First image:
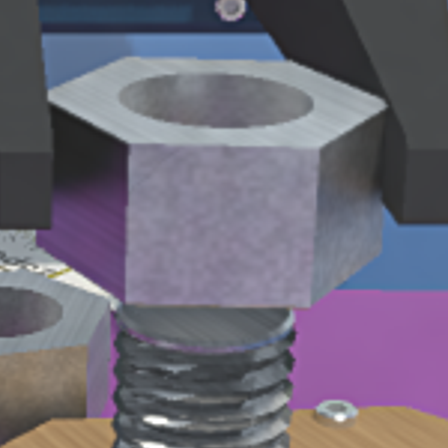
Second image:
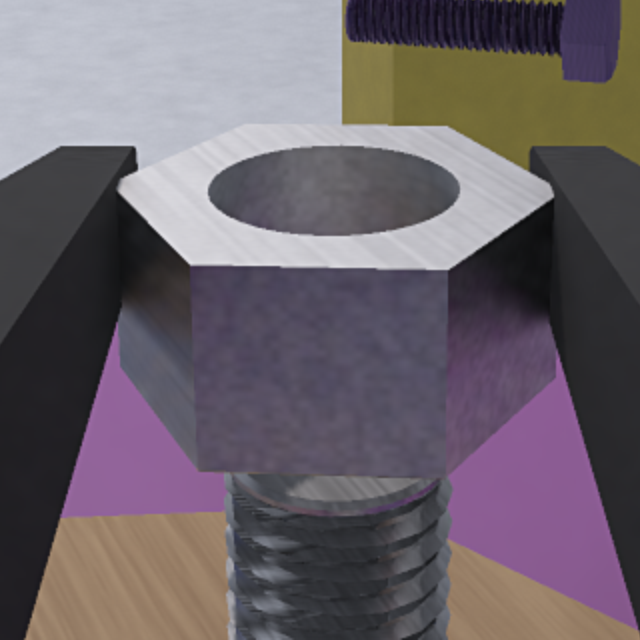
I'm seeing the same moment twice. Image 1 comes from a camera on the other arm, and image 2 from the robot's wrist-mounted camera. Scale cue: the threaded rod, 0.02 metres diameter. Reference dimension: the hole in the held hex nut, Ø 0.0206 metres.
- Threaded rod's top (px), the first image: [206, 308]
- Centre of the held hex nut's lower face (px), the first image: [209, 251]
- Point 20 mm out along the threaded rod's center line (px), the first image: [213, 131]
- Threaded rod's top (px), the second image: [337, 442]
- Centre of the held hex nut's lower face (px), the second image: [335, 375]
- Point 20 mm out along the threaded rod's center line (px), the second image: [336, 225]
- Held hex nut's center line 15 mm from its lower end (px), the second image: [334, 209]
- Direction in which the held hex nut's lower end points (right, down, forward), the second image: [0.01, 0.96, 0.28]
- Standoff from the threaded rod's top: 6 mm
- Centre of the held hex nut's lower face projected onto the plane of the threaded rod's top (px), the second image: [336, 442]
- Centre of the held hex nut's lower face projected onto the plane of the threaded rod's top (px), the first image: [207, 307]

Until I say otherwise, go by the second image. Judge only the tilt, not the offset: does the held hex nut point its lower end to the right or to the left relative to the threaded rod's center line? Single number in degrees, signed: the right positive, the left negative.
0
